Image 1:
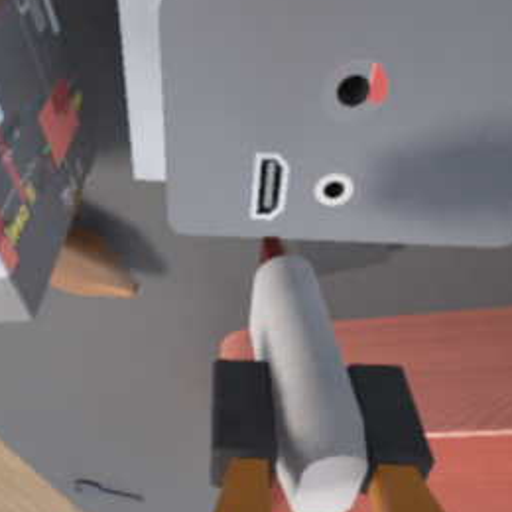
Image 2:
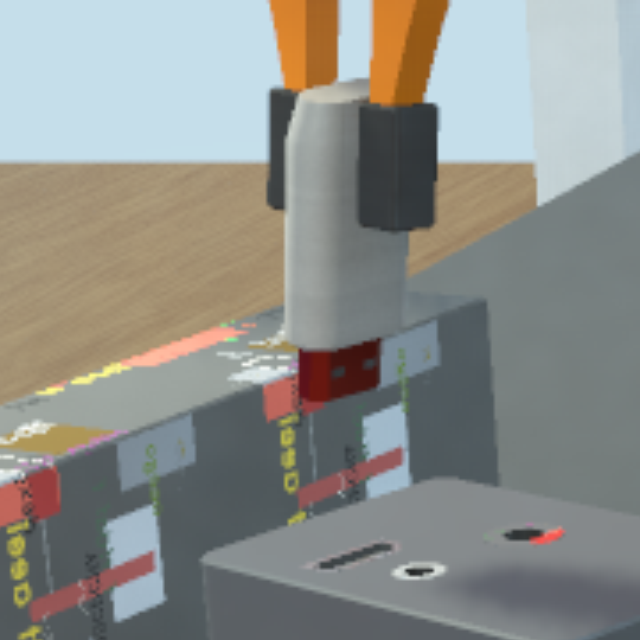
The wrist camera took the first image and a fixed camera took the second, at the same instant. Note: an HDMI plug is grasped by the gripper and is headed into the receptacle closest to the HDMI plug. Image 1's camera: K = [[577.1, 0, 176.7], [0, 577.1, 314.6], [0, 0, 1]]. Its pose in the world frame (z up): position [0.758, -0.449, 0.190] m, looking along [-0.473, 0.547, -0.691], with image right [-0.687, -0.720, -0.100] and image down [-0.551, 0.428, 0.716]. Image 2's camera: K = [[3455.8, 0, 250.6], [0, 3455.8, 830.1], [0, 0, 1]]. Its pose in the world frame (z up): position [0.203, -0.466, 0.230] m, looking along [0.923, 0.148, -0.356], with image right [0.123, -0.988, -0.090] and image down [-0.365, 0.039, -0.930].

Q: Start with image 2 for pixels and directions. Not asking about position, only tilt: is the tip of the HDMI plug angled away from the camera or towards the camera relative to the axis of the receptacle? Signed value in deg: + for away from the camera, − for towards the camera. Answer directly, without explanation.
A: 6
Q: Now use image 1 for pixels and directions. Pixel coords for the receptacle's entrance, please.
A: (269, 187)
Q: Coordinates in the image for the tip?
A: (271, 265)
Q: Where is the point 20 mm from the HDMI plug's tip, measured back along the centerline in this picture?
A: (291, 346)
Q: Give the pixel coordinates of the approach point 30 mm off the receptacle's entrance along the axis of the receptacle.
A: (271, 281)
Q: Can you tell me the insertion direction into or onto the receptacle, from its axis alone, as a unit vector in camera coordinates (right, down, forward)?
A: [0.10, -0.72, 0.69]
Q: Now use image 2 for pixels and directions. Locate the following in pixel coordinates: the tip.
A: (343, 391)
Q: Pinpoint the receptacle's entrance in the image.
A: (357, 556)
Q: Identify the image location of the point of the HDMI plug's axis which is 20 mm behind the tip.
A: (346, 261)
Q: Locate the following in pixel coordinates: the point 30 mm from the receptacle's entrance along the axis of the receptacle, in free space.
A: (340, 361)
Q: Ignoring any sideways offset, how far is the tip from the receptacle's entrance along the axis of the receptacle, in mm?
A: 25 mm
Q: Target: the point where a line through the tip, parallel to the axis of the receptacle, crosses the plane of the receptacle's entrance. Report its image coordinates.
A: (357, 556)
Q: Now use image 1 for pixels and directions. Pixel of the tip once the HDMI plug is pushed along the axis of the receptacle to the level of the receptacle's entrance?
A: (269, 187)
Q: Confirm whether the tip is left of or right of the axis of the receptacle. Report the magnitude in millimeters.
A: 0 mm
